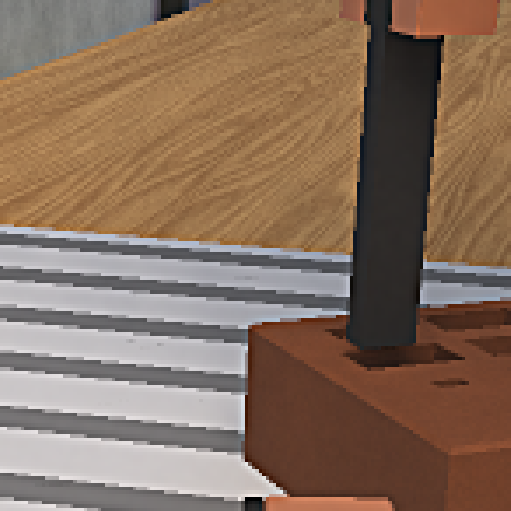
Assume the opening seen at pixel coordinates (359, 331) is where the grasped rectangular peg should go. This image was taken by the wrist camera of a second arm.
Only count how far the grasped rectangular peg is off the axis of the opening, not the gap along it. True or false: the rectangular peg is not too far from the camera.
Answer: True
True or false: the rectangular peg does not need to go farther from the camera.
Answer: False
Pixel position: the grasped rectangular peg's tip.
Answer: [380, 341]
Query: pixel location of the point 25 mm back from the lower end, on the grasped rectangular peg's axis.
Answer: [392, 207]
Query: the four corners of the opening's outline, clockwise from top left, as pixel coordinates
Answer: [323, 329], [378, 324], [394, 333], [339, 338]
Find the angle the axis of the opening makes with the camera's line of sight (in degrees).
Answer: 74
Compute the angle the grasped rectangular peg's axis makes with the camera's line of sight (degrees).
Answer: 73
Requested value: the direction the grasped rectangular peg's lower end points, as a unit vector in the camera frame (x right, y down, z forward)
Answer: [-0.03, 0.89, 0.46]
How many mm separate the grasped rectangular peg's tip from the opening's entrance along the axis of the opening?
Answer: 1 mm
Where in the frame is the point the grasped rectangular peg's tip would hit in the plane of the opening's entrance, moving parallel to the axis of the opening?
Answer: [380, 349]
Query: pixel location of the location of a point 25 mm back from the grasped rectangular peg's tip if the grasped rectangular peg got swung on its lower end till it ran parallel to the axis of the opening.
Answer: [390, 207]
